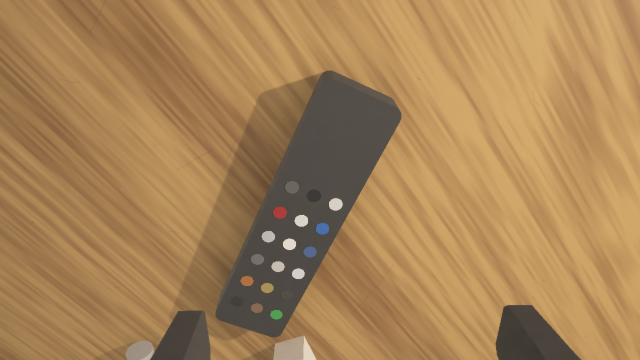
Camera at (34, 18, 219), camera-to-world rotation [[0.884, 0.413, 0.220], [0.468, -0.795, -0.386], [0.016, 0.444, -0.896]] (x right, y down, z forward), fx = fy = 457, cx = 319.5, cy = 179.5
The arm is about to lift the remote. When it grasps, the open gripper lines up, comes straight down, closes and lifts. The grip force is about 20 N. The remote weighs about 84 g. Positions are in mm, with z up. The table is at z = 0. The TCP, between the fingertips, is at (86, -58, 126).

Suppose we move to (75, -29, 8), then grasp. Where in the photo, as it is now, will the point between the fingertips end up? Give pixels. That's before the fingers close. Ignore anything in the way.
(342, 96)

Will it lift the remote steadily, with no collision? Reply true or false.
true
